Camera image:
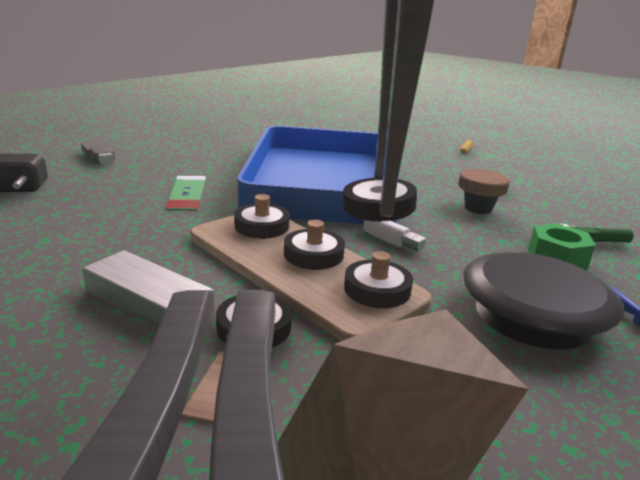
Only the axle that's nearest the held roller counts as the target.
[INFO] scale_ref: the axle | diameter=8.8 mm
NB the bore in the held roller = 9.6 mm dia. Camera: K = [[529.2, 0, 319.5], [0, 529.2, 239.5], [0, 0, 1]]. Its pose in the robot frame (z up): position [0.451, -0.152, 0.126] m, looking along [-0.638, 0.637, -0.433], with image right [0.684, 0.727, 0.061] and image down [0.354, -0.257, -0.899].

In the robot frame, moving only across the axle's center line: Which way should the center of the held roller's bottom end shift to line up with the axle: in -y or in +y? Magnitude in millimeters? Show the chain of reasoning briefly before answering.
Move right ≈ 3.7 mm, along [0.79, 0.62, 0.00]
Move away from the camera ≈ 0.3 mm, along [-0.62, 0.79, 0.00]
y: 3.7 × 0.62 + 0.3 × 0.79 = 2.5 mm
Final answer: +y, 2.5 mm

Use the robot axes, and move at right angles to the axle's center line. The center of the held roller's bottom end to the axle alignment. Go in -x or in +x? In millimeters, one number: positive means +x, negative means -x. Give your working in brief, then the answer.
Move right ≈ 3.7 mm, along [0.79, 0.62, 0.00]
Move away from the camera ≈ 0.3 mm, along [-0.62, 0.79, 0.00]
x: 3.7 × 0.79 + 0.3 × -0.62 = 2.7 mm
Final answer: 2.7

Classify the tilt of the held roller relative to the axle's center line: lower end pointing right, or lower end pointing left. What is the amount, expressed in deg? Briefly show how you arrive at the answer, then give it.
Lower end at (379, 207)
10 mm back along its center line: (379, 187)
If it were straight, that would be at (382, 187)
The difference has a component of 2.2 px left
At about 2.17 px/mm, that's 2.2 / 2.17 = 1.0 mm
Its upper end leans asin(1.0 / 10) = 6° that way, so its lower end points right
Final answer: right, 6°

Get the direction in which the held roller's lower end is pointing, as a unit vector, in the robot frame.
[0.07, 0.08, -0.99]

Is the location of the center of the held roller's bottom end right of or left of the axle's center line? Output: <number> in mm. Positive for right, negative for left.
-3.7

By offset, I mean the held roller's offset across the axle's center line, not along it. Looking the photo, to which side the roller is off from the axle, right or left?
Left

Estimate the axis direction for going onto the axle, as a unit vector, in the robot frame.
[0.00, 0.00, -1.00]

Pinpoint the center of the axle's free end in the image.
(381, 255)

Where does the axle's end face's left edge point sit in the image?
(372, 254)

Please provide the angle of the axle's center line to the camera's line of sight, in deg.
63°

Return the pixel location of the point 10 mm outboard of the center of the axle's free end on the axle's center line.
(383, 237)

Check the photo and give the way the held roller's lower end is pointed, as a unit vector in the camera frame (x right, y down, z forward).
[0.04, 0.90, 0.43]

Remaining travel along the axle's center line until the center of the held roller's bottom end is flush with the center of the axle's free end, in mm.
25.0 mm

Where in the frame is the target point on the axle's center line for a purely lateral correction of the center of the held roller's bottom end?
(387, 208)

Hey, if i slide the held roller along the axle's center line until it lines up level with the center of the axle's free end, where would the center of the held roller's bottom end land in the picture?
(374, 254)

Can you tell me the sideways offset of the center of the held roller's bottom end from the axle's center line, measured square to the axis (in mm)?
3.7 mm
